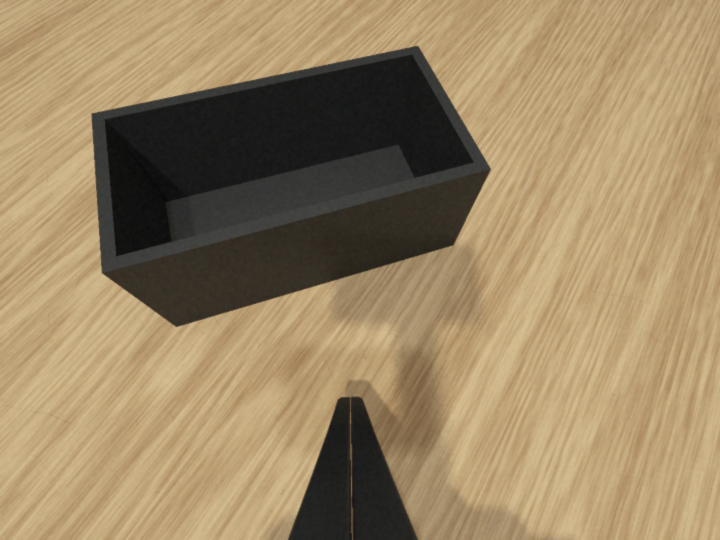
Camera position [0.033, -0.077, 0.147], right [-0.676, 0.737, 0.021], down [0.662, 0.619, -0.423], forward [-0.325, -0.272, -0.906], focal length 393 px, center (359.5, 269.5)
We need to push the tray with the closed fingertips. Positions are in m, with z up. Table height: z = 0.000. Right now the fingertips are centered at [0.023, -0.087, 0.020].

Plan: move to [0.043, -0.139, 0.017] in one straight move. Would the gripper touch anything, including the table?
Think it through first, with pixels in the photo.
Path of the gripper's tip: [350, 401] to [196, 339]
Height above the table: 0.020 m to 0.017 m
Nothing is in the way.
Answer: No.
